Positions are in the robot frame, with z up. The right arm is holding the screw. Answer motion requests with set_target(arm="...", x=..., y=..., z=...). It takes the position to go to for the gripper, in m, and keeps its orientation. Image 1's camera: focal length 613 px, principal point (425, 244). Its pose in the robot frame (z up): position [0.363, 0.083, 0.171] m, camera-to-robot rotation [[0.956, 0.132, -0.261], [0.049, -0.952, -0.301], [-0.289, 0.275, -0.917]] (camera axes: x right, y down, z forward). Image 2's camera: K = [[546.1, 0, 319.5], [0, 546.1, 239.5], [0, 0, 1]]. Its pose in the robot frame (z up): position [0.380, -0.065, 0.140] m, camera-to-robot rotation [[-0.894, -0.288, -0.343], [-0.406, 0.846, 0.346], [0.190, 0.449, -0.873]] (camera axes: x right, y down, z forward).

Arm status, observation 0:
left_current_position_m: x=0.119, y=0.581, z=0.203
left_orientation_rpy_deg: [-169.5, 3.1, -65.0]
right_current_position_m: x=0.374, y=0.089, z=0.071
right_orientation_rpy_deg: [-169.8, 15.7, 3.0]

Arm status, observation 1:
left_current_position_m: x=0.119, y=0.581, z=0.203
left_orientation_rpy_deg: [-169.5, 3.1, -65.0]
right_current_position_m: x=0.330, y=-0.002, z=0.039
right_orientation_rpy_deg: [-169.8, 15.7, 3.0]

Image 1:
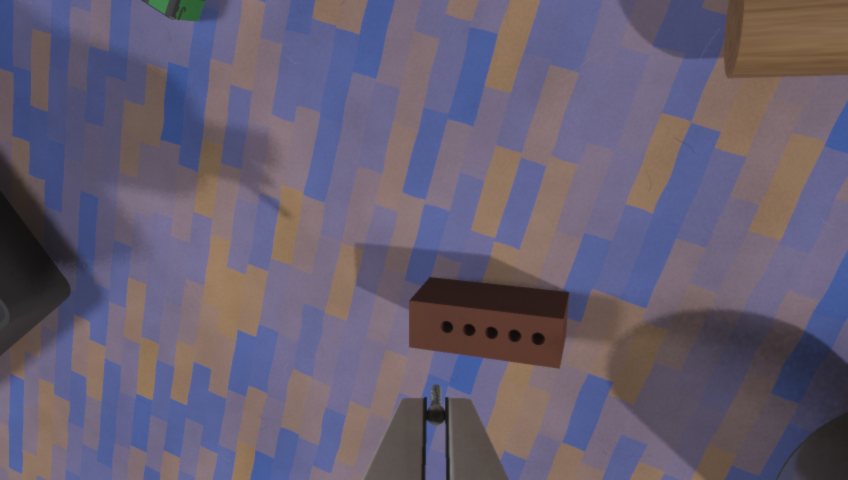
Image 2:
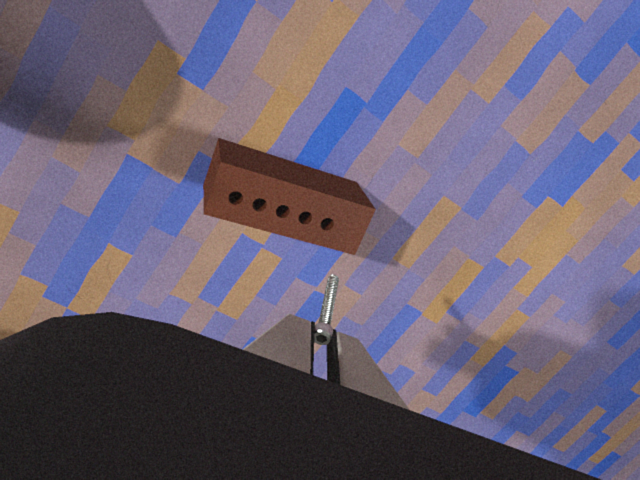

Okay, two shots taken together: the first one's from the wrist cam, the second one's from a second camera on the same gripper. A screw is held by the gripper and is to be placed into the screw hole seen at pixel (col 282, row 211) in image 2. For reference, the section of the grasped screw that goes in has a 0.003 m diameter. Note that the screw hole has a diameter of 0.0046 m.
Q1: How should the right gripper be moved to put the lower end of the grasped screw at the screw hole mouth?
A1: set_target(arm="right", x=0.338, y=-0.001, z=-0.001)

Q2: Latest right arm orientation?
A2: [-169.8, 15.7, 3.0]

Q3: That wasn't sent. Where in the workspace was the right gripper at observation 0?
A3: x=0.374, y=0.089, z=0.071

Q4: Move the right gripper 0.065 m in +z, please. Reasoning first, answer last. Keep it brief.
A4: Now at x=0.330, y=-0.002, z=0.039
Move by x=0.000, y=0.000, z=0.065
x: 0.330 + 0.000 = 0.330
y: -0.002 + 0.000 = -0.002
z: 0.039 + 0.065 = 0.104
Answer: set_target(arm="right", x=0.330, y=-0.002, z=0.104)
